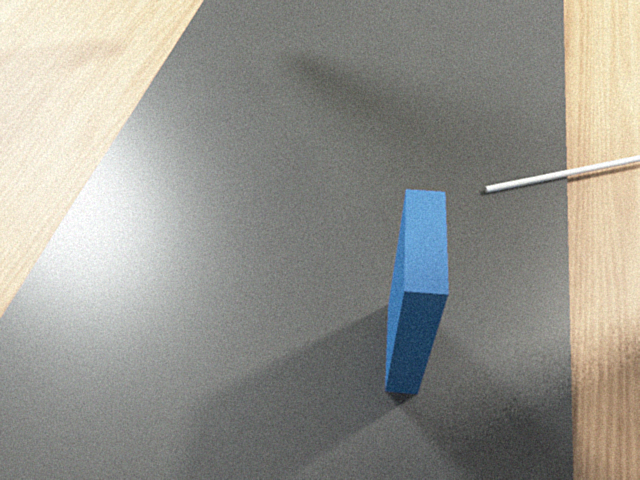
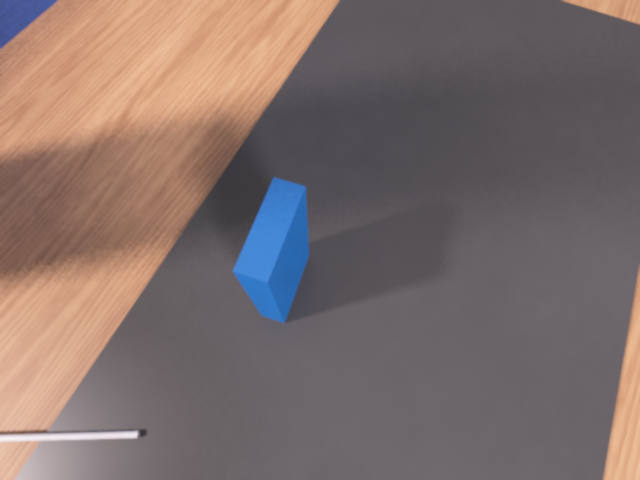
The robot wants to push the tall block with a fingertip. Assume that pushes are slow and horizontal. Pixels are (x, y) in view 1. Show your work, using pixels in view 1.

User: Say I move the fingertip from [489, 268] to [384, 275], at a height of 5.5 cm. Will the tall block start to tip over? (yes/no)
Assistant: Center of mass: [412, 300]
The push is 5.5 cm up, and the edge of the base is 0.7 cm past the center of mass.
Tipping takes table friction over about 0.1, and most tables have more.
Answer: yes
